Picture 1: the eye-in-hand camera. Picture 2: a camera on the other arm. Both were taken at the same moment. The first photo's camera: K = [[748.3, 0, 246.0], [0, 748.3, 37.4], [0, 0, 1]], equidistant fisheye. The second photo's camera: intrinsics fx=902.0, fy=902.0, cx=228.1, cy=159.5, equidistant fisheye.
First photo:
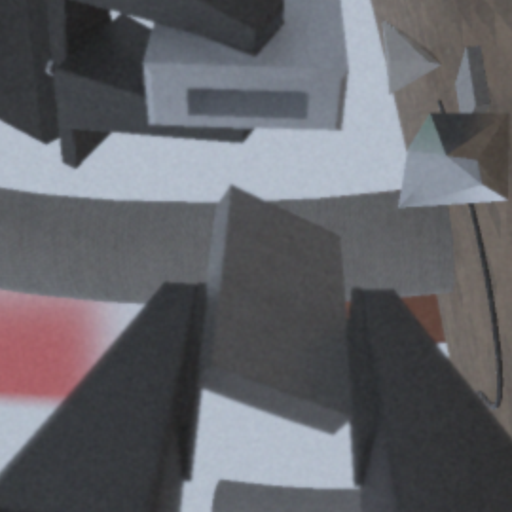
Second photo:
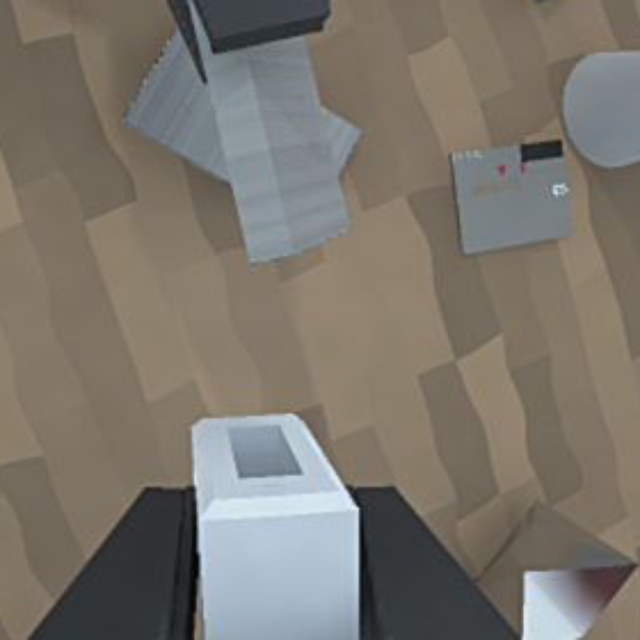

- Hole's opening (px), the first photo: (247, 103)
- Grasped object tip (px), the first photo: (278, 220)
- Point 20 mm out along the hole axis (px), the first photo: (243, 167)
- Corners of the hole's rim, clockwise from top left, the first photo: (186, 87), (309, 91), (307, 119), (187, 115)
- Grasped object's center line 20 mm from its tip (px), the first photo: (277, 288)
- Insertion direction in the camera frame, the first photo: [0.04, -0.57, 0.82]
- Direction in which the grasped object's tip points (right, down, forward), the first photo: [0.04, -0.40, 0.92]
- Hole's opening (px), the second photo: (261, 448)
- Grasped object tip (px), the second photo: (304, 246)
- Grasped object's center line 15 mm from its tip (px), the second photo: (280, 141)
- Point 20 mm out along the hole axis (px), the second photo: (255, 301)
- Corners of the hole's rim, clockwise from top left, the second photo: (225, 427), (279, 424), (304, 474), (238, 478)
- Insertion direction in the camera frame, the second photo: [0.04, 1.00, -0.06]
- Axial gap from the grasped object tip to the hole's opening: 26.7 mm
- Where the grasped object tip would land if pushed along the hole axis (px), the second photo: (310, 432)
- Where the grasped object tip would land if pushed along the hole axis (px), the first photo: (279, 131)
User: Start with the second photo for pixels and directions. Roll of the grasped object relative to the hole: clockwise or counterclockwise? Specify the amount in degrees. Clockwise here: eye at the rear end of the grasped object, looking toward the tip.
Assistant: 28 degrees clockwise
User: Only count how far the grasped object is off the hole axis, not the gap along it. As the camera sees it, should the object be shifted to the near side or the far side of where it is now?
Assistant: the near side
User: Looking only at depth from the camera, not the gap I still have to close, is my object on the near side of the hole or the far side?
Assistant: It's on the far side.
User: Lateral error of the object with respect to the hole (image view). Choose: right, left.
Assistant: Right
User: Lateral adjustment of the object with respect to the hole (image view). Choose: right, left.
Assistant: Left
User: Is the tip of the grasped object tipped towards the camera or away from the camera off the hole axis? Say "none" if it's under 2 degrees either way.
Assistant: none
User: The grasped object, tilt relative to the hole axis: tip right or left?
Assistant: Right
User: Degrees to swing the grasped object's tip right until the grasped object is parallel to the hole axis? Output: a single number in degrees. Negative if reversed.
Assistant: -11
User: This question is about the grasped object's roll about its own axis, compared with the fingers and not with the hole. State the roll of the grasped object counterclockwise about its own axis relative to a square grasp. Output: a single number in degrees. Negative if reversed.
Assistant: -28
